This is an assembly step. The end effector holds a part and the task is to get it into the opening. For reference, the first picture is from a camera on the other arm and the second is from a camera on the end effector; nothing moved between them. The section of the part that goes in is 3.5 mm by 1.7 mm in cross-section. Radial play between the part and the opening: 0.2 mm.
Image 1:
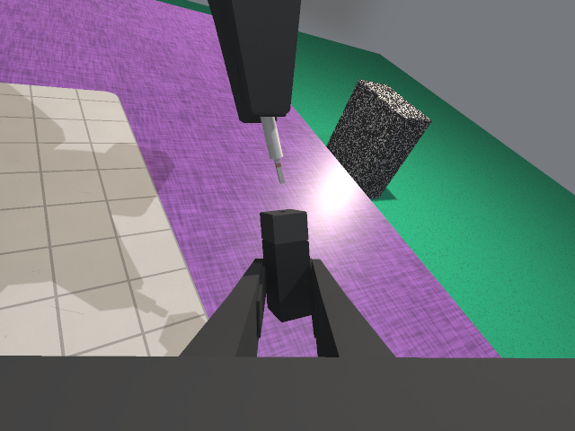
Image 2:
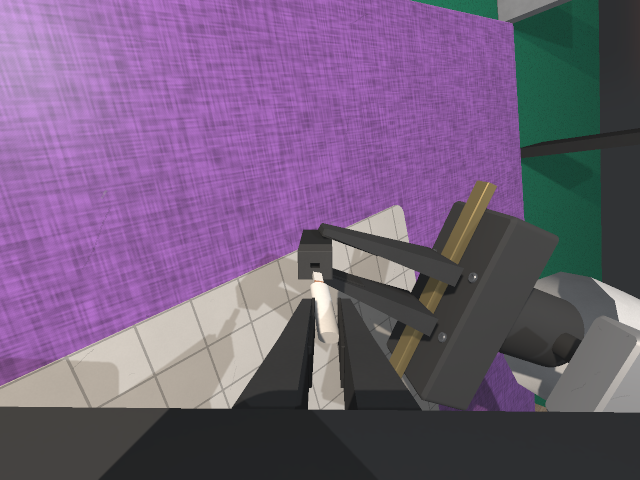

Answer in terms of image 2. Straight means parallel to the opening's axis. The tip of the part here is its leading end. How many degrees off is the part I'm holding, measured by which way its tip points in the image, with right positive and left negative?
-8°
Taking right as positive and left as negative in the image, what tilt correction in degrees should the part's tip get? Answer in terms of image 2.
8°
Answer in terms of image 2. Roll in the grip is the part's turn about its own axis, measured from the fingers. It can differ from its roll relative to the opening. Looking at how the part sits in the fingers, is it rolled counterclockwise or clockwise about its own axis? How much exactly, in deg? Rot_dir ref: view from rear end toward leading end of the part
Unclear from this view: somewhere between 38 degrees clockwise and 9 degrees clockwise. I'd look again from closer, or from another side.
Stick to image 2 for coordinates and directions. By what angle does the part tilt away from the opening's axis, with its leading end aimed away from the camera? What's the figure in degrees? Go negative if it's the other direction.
-11
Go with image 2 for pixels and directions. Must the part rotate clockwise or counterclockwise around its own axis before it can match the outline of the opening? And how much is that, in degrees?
Hard to tell from this view: somewhere between 6 degrees clockwise and 24 degrees counterclockwise. I'd look again from closer, or from another side.
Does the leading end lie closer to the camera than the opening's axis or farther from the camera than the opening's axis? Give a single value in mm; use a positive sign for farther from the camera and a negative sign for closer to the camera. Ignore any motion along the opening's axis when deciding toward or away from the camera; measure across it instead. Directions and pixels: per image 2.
-0.5
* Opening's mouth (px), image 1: (282, 211)
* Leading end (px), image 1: (282, 182)
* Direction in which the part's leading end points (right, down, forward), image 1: [0.21, 0.93, 0.31]
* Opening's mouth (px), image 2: (315, 265)
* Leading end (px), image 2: (316, 273)
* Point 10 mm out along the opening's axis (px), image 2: (314, 274)
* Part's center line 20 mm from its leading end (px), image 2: (322, 304)
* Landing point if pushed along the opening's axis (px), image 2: (317, 265)
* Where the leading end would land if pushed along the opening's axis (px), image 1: (284, 211)
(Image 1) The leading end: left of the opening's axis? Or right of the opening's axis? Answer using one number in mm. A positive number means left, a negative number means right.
-0.7
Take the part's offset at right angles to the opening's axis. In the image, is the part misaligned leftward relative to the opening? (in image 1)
No
